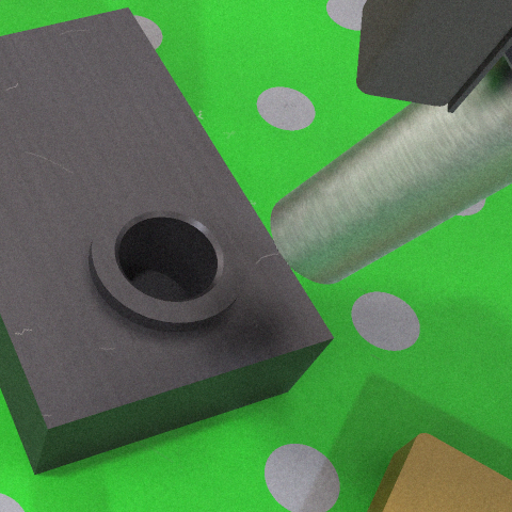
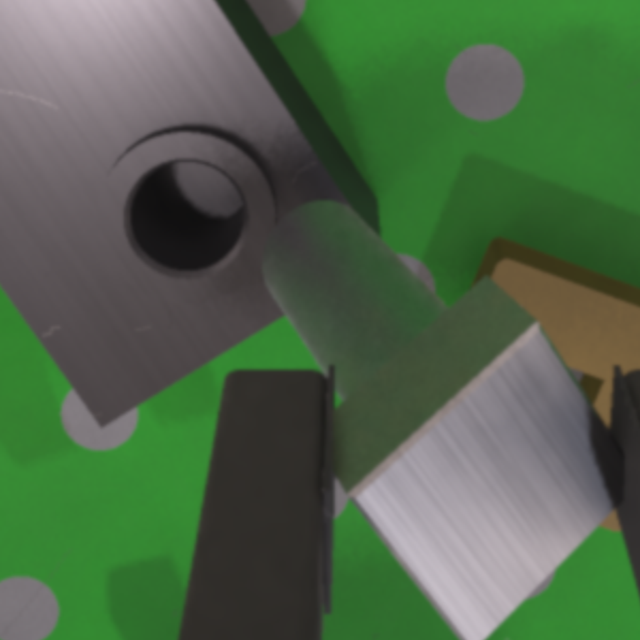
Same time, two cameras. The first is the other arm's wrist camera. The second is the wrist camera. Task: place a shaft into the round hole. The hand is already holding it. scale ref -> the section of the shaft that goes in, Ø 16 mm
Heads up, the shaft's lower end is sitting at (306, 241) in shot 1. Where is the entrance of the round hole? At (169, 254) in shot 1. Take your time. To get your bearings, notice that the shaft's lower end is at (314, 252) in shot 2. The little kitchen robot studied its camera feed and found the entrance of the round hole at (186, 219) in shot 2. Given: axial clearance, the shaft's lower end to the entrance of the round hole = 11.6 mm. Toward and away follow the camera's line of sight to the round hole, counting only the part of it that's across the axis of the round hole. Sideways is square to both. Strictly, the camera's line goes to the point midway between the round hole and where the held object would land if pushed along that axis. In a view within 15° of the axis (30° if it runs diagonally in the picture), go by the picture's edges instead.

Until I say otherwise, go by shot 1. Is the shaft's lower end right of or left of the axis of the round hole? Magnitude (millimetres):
Right, 18.9 mm
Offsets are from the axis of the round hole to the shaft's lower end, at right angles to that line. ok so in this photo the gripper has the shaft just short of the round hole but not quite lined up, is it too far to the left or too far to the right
too far to the right
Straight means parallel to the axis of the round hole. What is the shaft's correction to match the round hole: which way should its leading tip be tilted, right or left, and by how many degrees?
Right, 19 degrees
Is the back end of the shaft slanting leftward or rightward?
It slants rightward.
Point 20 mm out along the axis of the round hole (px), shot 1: (198, 184)
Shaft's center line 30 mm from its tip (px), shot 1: (465, 138)
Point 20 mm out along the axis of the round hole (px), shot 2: (165, 279)
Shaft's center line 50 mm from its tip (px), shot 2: (478, 456)
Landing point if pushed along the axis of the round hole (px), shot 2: (315, 219)
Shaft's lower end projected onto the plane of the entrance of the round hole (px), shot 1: (282, 279)
